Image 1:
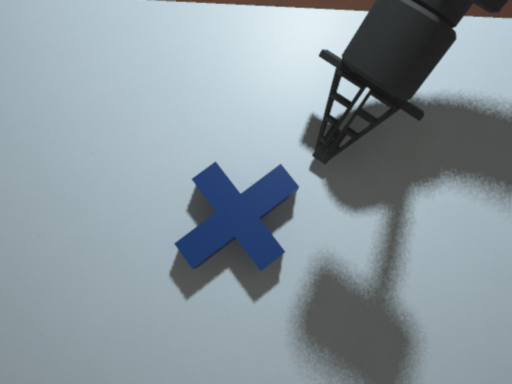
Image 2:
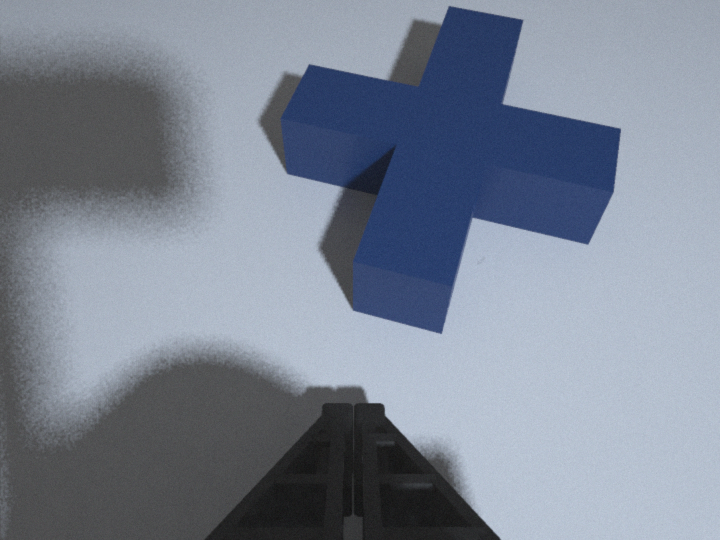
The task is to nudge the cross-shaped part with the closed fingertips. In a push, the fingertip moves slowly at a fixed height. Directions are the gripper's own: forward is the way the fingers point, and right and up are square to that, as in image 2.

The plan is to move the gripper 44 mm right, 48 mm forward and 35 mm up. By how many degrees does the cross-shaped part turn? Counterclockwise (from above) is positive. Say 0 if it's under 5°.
26

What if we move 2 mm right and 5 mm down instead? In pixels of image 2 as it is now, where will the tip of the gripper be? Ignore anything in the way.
[363, 435]
